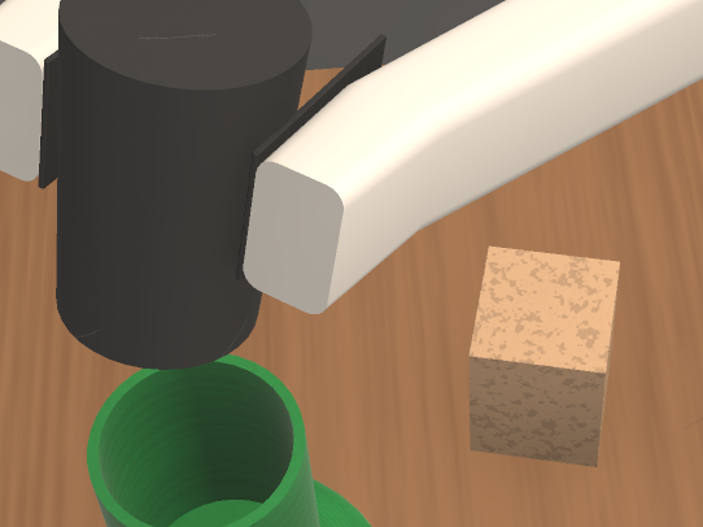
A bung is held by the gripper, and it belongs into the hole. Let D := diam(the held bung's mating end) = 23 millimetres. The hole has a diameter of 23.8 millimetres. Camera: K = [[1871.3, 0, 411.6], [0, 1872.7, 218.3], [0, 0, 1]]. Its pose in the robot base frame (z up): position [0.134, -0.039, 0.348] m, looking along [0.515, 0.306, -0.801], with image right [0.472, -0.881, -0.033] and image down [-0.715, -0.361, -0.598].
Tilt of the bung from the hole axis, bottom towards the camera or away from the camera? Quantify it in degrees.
12° towards
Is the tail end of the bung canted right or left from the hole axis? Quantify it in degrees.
15° right
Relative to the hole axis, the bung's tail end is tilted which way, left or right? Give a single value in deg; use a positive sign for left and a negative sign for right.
-15
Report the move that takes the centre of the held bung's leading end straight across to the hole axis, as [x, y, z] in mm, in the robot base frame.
[0.3, 0.0, 0.0]
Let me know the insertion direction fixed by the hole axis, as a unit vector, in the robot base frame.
[0.00, 0.00, -1.00]
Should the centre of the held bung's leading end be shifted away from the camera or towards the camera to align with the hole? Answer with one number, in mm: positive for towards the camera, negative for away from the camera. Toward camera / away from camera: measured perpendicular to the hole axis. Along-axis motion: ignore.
-0.2
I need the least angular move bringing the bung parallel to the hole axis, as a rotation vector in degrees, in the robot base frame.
[-3, -19, 0]
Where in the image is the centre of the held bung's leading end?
(158, 300)
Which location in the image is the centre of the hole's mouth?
(196, 444)
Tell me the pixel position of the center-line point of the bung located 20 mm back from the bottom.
(173, 152)
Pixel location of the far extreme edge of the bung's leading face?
(137, 237)
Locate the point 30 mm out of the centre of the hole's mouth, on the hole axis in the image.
(161, 305)
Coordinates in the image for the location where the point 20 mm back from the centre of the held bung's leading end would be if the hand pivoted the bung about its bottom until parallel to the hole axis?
(129, 187)
